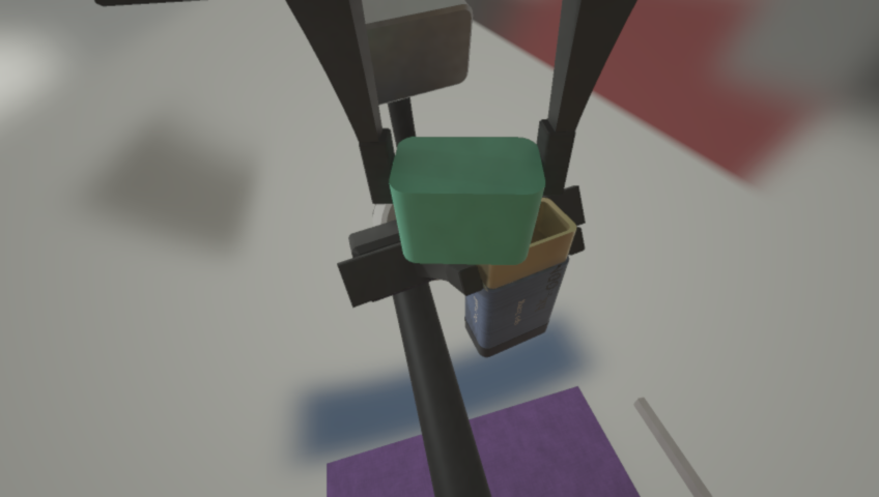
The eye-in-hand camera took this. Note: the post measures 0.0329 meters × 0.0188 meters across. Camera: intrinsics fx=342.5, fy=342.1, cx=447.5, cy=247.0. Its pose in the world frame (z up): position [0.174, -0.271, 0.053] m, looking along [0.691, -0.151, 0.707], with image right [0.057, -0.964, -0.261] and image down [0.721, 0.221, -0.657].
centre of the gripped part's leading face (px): (465, 235)
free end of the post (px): (521, 226)
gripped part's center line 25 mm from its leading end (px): (466, 171)
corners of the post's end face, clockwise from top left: (464, 223), (546, 196), (580, 228), (491, 261)
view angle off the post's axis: 47.0°
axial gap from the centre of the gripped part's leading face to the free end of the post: 3.2 mm
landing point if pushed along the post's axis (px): (465, 242)
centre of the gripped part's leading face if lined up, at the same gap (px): (522, 219)

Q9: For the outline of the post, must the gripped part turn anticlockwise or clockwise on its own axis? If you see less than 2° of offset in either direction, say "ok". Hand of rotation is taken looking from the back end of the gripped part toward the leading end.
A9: anticlockwise

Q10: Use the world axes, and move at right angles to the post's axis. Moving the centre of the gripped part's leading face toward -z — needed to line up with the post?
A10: no

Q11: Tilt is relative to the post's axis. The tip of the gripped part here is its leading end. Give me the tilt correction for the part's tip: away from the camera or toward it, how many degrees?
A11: Toward the camera, 3.2°

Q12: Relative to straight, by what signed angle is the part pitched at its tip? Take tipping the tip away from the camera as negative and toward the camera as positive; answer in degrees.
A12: -3.2°

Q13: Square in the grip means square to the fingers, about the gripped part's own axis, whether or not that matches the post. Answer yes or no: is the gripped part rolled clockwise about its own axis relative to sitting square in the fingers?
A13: yes

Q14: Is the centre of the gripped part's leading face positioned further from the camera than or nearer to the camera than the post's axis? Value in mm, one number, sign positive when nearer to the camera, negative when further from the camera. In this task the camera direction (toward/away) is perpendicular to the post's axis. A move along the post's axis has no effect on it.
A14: +9.3

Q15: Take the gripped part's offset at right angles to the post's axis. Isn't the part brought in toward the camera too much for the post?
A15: Yes

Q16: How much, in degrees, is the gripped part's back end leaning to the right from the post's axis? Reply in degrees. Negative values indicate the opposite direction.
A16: +1.5

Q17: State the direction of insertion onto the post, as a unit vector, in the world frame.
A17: [1.00, 0.00, 0.06]

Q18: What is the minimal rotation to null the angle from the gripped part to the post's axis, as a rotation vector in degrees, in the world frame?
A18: [0, 4, 0]

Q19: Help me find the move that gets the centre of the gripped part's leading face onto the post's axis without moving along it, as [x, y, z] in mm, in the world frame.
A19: [-0.1, -20.1, 1.4]
